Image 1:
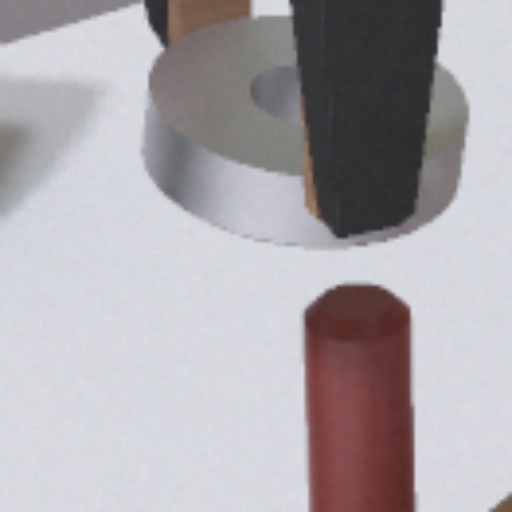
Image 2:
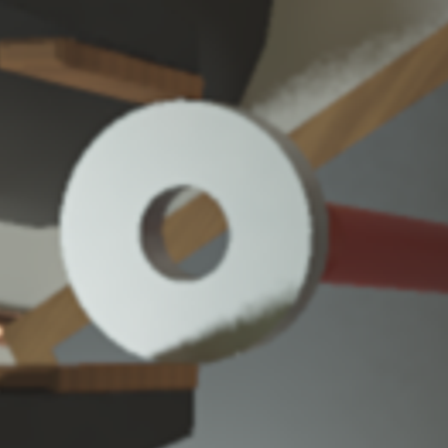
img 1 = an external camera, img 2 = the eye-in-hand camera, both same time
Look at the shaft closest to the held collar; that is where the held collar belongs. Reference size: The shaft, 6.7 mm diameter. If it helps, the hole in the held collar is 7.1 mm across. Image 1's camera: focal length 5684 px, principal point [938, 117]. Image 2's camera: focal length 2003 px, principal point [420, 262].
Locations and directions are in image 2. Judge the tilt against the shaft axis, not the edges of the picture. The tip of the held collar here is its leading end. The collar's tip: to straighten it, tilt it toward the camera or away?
Toward, by 7°.

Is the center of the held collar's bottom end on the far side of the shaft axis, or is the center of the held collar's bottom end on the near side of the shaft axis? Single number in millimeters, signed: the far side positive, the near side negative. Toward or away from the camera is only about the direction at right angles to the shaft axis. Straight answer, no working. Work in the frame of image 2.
3

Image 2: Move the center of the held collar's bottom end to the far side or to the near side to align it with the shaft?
Near side
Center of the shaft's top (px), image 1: [356, 300]
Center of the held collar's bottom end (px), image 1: [300, 166]
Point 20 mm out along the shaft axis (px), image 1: [348, 8]
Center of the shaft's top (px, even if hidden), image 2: [301, 240]
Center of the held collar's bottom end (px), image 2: [207, 231]
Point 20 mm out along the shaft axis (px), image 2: [187, 225]
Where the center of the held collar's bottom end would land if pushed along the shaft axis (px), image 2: [262, 238]
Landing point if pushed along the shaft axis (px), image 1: [305, 311]
